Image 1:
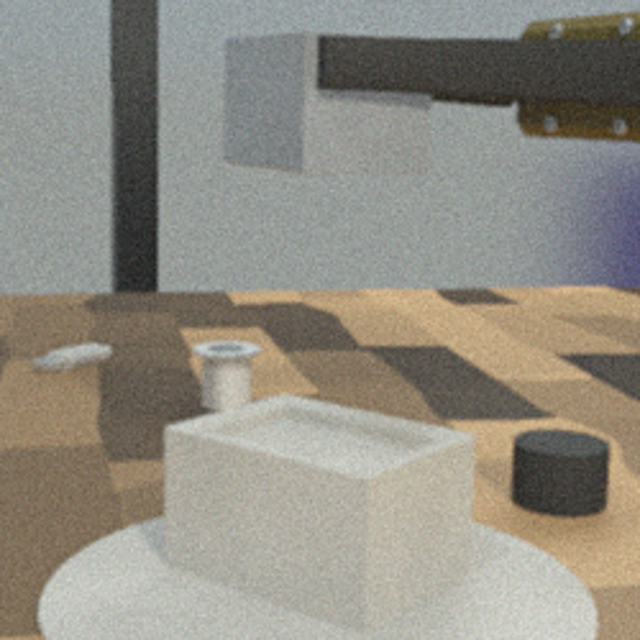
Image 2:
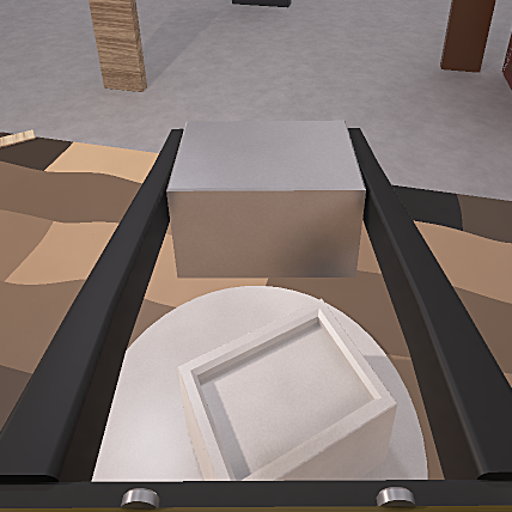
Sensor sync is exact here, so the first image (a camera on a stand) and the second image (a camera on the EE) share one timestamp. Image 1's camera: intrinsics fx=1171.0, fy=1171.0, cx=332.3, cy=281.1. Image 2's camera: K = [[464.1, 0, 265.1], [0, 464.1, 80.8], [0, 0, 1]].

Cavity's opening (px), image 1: (320, 430)
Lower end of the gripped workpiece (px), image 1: (321, 167)
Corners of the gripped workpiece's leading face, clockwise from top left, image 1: (226, 162), (335, 162), (426, 173), (303, 173)
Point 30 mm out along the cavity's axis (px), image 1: (322, 330)
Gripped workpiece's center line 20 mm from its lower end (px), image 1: (322, 94)
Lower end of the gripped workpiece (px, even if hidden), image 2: (266, 235)
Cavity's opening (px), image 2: (283, 384)
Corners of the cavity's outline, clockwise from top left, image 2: (196, 372), (318, 313), (374, 396), (236, 480)
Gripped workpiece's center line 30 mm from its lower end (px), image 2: (266, 165)
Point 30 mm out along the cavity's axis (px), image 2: (284, 336)
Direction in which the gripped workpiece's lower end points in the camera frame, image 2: [0.01, 0.89, 0.45]
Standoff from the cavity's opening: 0.078 m
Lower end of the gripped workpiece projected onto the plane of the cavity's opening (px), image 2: (267, 372)
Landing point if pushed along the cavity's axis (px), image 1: (315, 438)
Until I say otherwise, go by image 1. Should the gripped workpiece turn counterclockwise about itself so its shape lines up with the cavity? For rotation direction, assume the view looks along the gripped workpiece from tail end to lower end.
Yes
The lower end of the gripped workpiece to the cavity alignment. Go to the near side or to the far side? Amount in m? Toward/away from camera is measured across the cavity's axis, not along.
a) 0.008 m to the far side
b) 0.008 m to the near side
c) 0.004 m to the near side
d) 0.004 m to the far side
a
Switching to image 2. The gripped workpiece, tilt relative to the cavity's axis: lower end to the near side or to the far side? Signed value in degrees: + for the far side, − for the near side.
0
